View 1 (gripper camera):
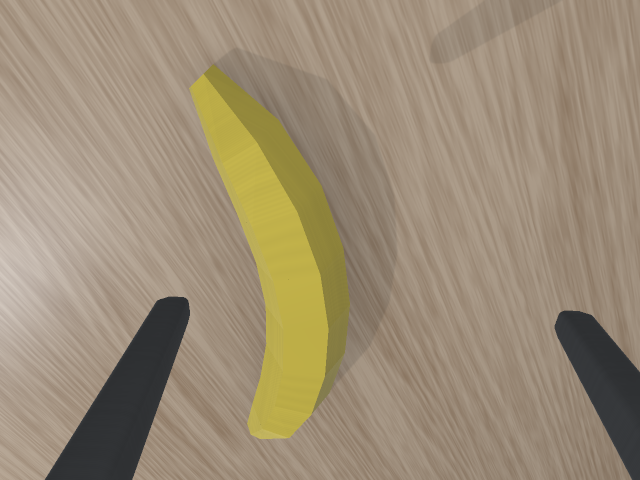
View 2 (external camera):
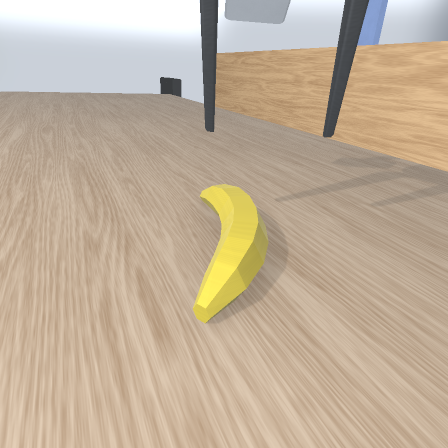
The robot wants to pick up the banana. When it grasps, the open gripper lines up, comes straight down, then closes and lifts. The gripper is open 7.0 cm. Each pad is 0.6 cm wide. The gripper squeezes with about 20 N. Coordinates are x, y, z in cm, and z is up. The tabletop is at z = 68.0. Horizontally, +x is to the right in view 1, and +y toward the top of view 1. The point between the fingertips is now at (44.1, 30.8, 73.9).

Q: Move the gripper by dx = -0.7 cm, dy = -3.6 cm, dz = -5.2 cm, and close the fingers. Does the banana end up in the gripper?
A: Yes.
